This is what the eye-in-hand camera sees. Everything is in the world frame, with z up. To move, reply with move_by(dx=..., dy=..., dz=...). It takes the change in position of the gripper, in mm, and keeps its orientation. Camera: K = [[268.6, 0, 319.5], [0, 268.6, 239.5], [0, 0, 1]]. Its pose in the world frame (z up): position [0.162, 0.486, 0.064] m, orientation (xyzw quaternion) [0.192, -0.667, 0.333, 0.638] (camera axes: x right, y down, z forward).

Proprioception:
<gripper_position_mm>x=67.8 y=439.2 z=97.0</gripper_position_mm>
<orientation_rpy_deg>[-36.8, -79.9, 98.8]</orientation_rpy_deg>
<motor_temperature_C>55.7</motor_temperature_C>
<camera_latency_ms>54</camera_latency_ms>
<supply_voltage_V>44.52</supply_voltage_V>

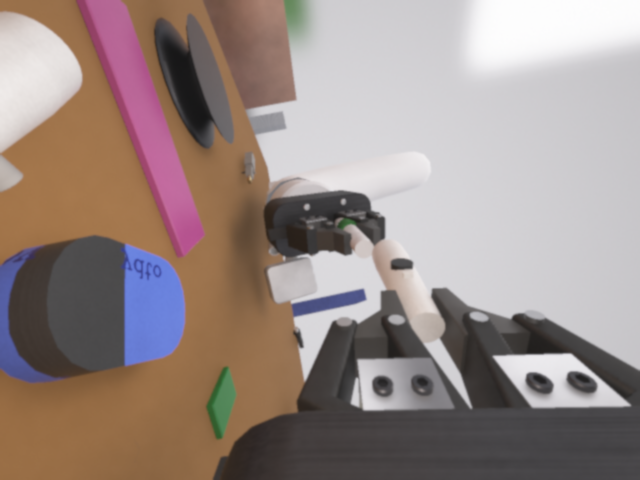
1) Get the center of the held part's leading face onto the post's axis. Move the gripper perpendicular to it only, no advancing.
move_by(dx=-1.0, dy=0.6, dz=-8.7)
